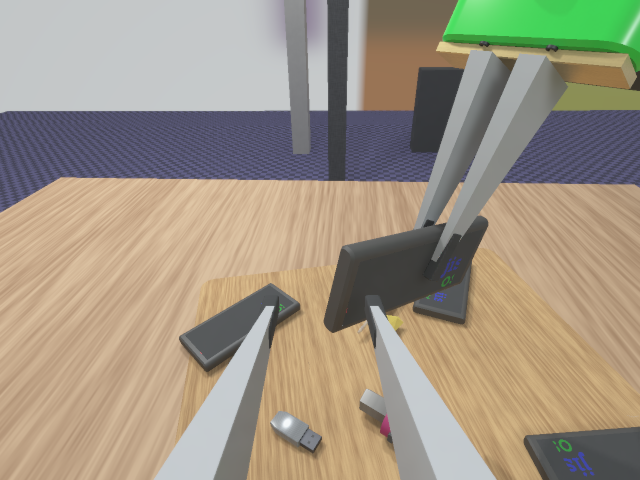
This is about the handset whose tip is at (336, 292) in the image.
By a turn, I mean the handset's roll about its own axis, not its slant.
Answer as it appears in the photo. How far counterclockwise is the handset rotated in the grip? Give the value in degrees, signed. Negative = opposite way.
-5
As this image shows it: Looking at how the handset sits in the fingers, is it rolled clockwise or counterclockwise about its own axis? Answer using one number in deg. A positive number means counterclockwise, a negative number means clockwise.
-5
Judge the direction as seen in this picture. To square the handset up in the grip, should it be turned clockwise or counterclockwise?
counterclockwise
